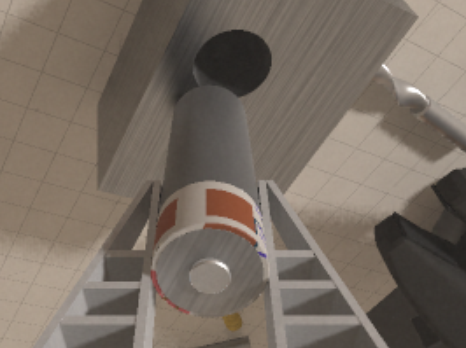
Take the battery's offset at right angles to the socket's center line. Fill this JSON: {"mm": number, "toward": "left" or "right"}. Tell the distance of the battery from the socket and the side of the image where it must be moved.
{"mm": 10.6, "toward": "right"}

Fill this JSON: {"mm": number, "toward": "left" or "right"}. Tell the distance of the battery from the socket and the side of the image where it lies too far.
{"mm": 10.6, "toward": "left"}

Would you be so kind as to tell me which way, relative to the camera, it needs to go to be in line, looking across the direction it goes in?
Toward the camera

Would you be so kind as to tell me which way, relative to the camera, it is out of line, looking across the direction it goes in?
Away from the camera

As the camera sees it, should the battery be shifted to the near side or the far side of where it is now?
the near side

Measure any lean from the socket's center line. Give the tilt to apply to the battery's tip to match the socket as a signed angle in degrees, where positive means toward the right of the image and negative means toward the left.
-4.5°

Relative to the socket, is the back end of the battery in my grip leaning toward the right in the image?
No

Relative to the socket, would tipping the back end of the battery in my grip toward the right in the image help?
Yes

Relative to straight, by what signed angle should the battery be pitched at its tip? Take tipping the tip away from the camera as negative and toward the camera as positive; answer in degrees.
+16.2°

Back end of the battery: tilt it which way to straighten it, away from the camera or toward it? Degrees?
Away from the camera, 16.2°

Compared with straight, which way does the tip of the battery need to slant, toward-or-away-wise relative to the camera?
Toward the camera
